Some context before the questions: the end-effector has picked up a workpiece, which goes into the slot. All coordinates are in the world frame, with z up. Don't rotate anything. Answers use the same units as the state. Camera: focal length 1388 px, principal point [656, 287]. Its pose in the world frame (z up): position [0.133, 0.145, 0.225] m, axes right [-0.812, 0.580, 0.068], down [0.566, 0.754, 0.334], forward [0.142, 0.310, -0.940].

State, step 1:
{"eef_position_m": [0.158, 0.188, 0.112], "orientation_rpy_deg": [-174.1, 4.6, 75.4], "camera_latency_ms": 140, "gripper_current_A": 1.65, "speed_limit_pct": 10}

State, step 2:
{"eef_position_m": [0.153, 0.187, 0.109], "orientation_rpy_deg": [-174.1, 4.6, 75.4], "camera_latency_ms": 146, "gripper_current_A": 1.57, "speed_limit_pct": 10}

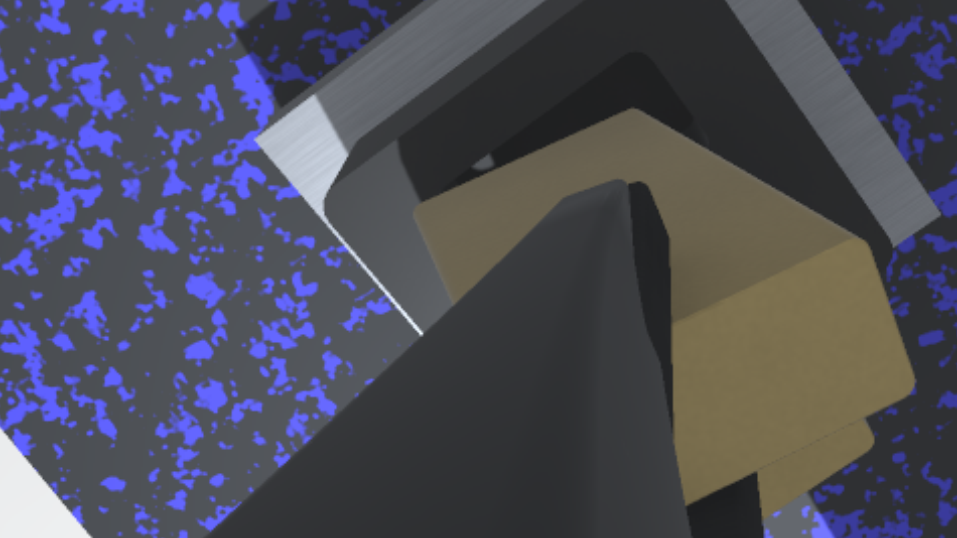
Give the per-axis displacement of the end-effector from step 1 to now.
[-0.005, -0.001, -0.003]
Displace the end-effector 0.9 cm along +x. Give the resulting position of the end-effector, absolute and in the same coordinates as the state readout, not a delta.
[0.162, 0.187, 0.109]
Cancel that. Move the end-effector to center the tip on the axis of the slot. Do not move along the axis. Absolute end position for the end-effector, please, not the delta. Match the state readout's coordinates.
[0.149, 0.186, 0.109]
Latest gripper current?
1.57 A
